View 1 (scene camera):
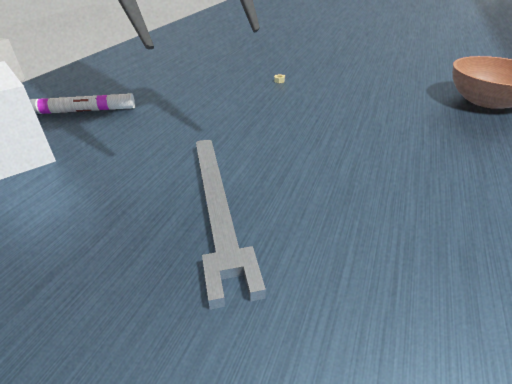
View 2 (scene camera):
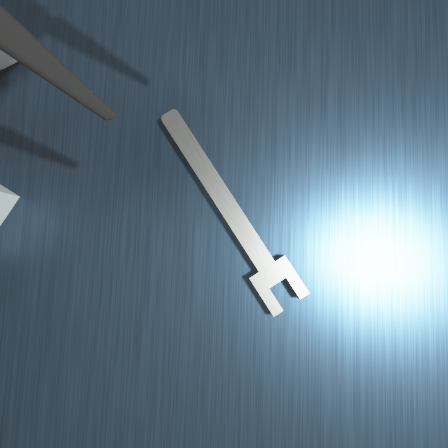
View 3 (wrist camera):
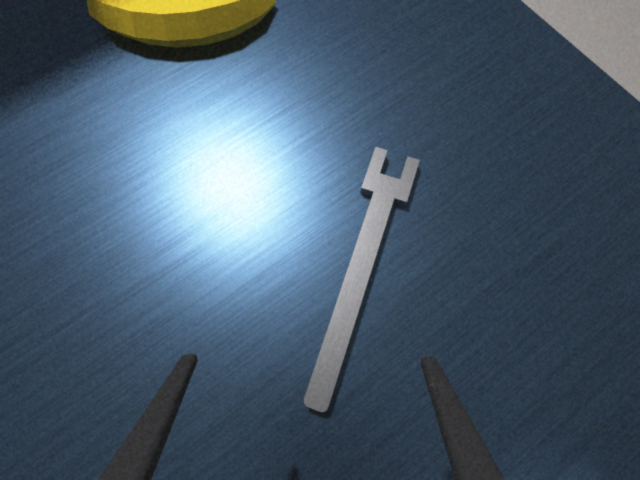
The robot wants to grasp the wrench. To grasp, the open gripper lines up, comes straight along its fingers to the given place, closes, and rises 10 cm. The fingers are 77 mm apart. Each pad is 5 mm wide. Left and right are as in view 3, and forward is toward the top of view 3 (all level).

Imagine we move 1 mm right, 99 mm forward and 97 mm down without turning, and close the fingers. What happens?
A finger hits the wrench on the way in.
